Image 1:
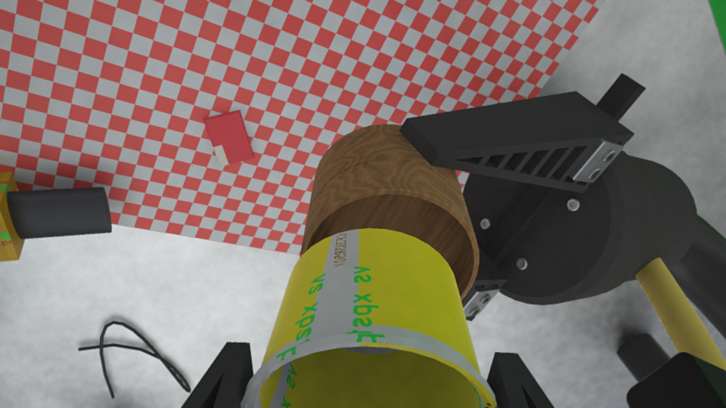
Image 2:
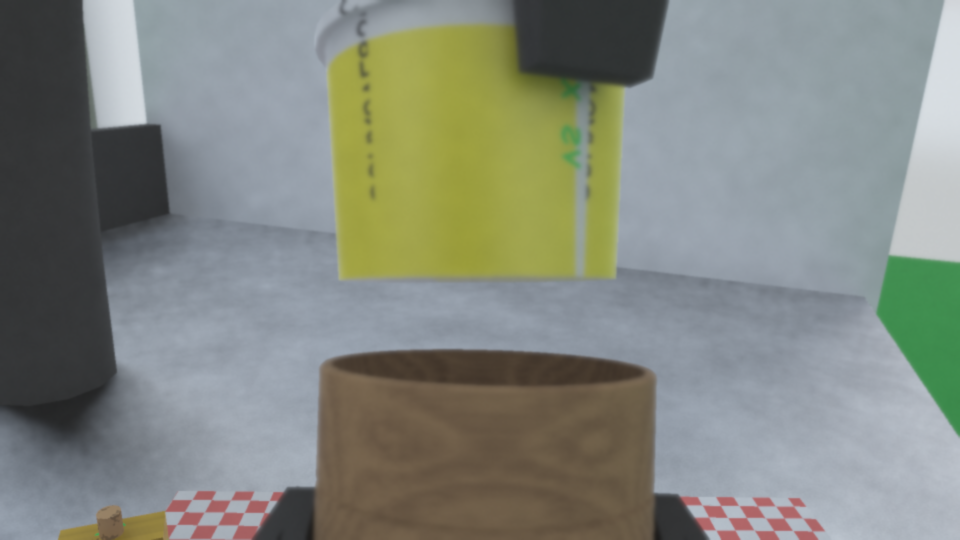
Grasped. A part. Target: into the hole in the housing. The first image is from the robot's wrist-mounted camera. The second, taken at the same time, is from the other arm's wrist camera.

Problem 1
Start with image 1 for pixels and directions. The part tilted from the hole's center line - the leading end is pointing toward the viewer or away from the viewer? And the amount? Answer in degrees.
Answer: Toward, 1°
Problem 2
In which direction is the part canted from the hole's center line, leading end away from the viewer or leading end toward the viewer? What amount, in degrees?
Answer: Toward, 1°
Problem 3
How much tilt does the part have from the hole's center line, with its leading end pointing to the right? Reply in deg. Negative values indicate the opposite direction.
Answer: +1
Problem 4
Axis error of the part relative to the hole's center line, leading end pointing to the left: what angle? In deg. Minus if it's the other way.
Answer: -1
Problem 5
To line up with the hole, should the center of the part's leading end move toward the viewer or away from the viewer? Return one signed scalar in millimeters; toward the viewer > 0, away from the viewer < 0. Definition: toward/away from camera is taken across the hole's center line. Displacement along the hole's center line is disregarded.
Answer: -0.7
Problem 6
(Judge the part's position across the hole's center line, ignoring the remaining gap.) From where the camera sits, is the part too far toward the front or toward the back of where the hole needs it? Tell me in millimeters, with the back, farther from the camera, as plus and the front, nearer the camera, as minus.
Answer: -0.7 mm
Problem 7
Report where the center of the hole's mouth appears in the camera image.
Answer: (389, 266)
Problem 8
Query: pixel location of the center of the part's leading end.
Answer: (372, 296)
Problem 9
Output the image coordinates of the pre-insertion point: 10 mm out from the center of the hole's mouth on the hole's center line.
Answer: (390, 291)
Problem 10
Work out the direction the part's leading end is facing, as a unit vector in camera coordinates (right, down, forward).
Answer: [0.03, -0.55, 0.84]
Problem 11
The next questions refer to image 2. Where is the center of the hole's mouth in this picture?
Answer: (487, 364)
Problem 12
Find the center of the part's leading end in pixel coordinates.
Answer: (477, 280)
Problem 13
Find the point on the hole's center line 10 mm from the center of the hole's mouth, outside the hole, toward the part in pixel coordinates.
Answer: (489, 297)
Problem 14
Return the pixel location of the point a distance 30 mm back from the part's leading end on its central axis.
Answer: (476, 90)
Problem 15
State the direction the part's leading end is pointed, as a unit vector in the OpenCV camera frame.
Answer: [0.01, 1.00, -0.04]
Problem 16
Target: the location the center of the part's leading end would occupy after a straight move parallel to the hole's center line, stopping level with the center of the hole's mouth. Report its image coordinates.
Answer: (475, 360)
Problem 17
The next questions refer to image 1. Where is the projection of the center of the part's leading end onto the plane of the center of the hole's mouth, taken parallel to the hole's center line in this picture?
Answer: (371, 265)
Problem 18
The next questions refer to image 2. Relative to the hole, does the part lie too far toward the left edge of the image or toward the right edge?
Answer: It lies too far toward the left edge.
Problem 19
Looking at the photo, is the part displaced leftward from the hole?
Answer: Yes
